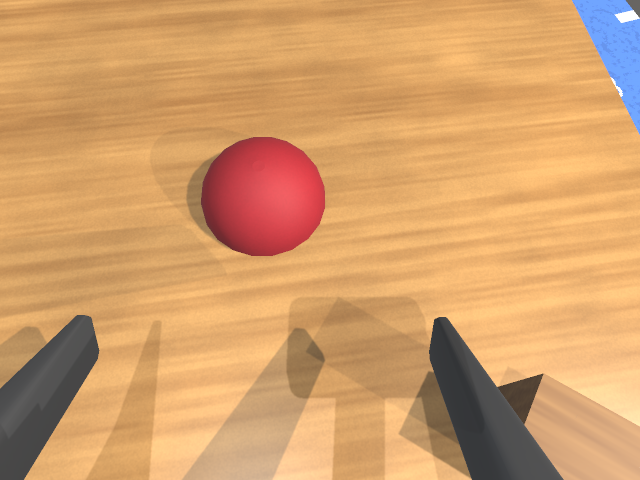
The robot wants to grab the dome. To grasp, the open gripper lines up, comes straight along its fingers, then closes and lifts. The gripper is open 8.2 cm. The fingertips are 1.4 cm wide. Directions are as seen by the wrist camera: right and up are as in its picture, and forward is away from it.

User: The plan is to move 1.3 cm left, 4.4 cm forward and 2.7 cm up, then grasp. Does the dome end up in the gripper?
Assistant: No
